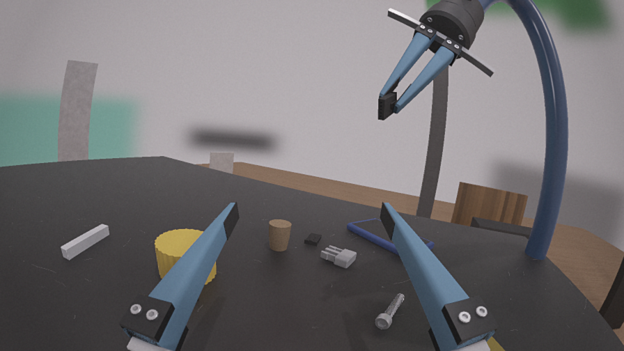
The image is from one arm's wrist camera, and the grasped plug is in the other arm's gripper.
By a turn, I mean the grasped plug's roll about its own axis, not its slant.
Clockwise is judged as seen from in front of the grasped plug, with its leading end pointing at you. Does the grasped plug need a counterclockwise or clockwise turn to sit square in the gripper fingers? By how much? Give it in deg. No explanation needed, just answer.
25° clockwise

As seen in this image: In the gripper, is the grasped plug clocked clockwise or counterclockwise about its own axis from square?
counterclockwise

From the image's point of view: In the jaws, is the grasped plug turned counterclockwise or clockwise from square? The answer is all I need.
counterclockwise
